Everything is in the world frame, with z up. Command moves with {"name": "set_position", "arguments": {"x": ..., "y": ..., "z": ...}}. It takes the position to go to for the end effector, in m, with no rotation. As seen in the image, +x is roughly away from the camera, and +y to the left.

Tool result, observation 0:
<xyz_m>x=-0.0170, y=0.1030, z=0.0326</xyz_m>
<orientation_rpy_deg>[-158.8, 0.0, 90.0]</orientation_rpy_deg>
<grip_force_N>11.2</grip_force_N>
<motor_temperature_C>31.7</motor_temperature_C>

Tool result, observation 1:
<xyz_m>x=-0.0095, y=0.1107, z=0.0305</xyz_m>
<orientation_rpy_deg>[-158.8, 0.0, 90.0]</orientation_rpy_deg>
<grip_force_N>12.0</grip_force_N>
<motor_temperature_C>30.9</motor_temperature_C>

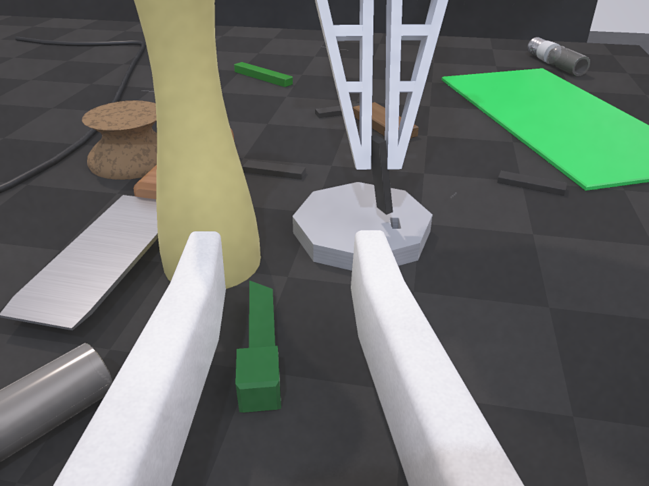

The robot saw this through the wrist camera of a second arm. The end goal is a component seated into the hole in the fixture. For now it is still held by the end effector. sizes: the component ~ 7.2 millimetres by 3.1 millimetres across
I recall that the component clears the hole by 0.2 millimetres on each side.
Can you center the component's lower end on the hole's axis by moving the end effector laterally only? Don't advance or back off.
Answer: {"name": "set_position", "arguments": {"x": -0.0097, "y": 0.1064, "z": 0.0305}}
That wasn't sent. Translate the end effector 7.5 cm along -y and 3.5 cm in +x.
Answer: {"name": "set_position", "arguments": {"x": 0.0255, "y": 0.0357, "z": 0.0305}}
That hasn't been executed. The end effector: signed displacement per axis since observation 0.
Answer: x=0.0075, y=0.0077, z=-0.0021
